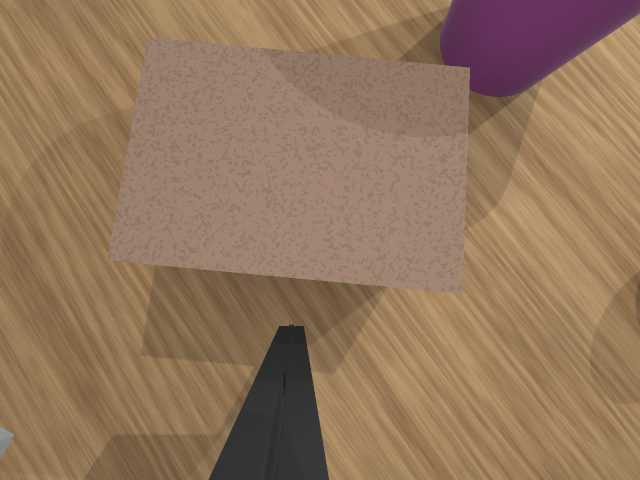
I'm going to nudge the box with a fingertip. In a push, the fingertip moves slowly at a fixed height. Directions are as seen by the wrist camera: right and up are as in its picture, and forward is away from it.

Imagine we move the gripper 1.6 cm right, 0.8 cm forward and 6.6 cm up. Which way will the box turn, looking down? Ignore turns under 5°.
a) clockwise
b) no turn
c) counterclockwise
c
